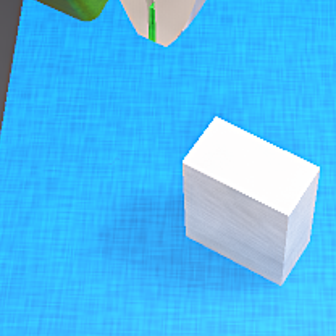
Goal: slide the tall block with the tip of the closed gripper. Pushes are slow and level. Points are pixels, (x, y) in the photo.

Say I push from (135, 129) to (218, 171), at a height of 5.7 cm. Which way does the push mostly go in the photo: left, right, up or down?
right

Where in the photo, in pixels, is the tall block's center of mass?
(249, 203)

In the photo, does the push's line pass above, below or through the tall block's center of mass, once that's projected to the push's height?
Through it

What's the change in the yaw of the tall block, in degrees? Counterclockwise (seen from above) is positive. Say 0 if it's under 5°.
0
